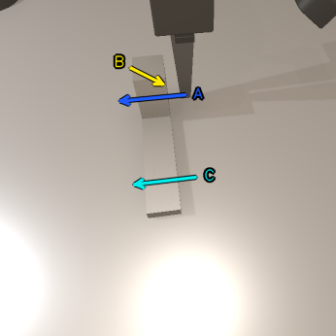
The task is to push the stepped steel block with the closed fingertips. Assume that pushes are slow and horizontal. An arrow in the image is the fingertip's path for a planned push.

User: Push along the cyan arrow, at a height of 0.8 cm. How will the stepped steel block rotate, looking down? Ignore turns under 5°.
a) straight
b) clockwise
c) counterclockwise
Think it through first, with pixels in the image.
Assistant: The push goes from (195, 177) to (135, 184).
In the image, it goes mostly left.
The center of mass is at (155, 114). Projected to the push's height, it's at (157, 123).
The push's line passes below the center of mass.
Pushing left, below the center of mass, turns it clockwise.
Answer: b
